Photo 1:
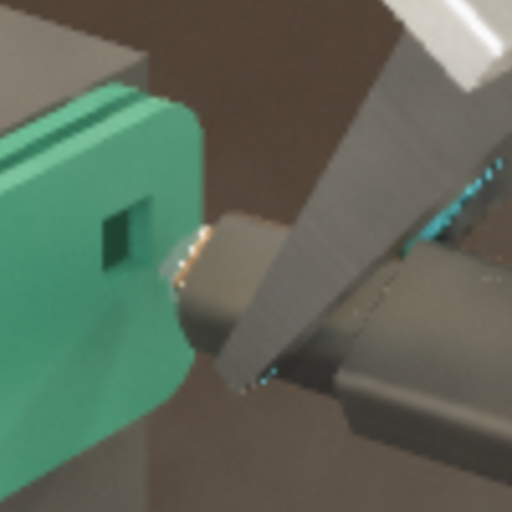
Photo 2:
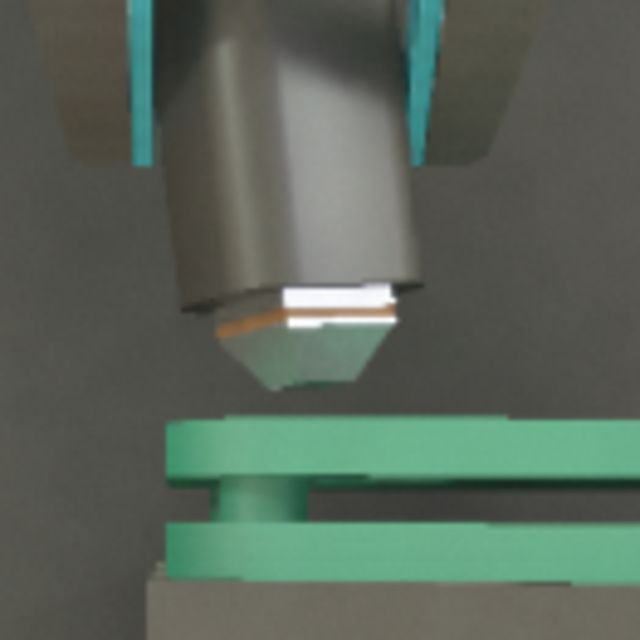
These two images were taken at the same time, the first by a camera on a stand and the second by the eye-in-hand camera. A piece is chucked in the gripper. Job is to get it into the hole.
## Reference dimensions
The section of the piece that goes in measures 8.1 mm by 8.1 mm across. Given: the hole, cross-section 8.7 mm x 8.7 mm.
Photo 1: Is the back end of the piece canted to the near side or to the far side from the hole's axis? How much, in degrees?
Far side, 5°

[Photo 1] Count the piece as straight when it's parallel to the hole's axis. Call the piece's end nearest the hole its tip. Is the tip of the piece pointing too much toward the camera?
Yes

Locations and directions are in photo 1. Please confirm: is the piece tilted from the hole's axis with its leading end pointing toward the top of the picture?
No

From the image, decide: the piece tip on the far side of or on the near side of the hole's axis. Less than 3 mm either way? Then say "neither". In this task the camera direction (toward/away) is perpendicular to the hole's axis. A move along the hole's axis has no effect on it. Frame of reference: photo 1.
Far side

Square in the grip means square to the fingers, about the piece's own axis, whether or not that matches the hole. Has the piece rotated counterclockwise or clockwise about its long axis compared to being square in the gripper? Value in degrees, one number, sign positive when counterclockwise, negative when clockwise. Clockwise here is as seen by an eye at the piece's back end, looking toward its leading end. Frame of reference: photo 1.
30

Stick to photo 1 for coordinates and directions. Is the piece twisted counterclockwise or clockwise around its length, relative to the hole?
Counterclockwise

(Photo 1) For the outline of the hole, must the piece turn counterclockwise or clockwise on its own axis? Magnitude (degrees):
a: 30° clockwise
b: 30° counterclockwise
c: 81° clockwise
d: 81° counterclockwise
a

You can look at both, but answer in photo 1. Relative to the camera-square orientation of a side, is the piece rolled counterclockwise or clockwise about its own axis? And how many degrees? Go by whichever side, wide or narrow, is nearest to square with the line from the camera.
Hard to tell from this view: probably between 34° clockwise and 5° clockwise. A closer look or another angle would help.

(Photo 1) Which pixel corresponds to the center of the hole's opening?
[126, 242]

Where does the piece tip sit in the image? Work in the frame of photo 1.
[171, 267]

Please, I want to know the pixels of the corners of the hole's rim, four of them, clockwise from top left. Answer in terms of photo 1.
[101, 221], [152, 193], [151, 263], [101, 292]

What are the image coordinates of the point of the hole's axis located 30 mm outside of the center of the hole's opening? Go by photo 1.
[347, 324]

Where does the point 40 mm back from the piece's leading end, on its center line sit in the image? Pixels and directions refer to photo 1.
[491, 368]

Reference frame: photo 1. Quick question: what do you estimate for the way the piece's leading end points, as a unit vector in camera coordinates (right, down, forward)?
[-0.79, -0.30, 0.53]

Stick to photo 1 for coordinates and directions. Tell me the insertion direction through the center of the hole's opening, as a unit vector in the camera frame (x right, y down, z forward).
[-0.73, -0.33, 0.61]

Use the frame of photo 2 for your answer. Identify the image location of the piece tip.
[312, 385]

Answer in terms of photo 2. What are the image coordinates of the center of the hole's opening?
[383, 431]

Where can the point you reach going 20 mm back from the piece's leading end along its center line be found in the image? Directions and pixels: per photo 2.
[277, 80]

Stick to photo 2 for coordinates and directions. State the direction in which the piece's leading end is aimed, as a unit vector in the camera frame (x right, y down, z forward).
[0.09, 0.97, -0.21]

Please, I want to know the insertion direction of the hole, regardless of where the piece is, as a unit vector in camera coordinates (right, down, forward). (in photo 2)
[-0.01, 0.98, -0.19]

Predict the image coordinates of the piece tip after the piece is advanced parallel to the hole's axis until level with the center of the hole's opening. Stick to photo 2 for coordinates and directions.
[312, 434]

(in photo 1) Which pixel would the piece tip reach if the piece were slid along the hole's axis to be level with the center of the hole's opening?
[150, 259]

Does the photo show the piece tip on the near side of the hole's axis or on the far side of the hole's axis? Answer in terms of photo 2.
Far side

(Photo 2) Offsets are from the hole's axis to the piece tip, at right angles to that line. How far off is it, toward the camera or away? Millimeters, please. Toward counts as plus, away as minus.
-3.3 mm
